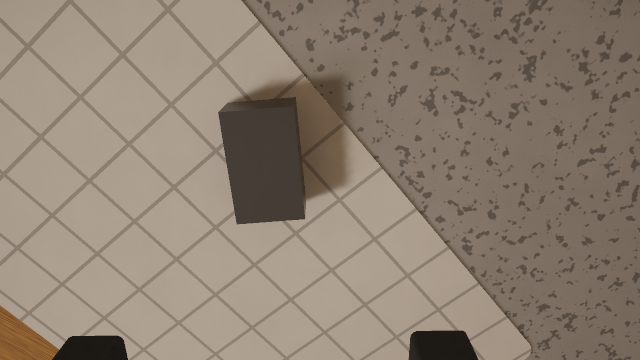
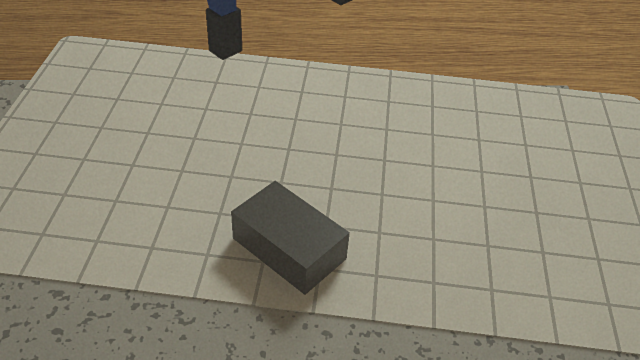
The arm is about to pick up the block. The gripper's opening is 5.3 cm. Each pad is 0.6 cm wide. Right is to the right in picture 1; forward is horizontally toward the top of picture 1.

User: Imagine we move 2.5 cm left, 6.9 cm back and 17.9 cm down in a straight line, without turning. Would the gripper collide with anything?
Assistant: Yes
